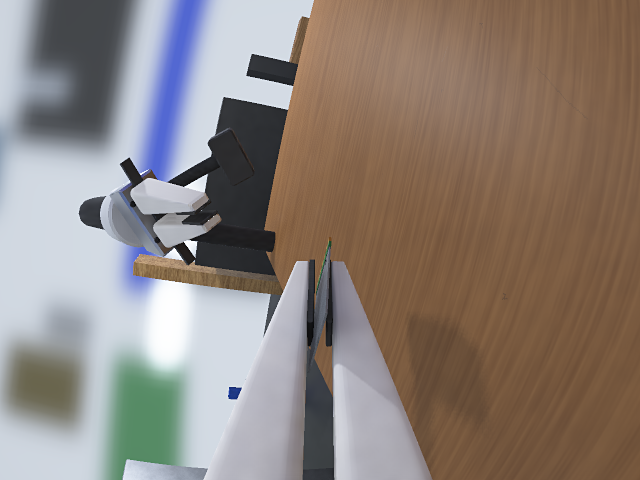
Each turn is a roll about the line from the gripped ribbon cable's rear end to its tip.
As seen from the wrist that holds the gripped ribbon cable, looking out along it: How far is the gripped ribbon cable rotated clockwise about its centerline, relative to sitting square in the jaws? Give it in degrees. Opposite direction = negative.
13
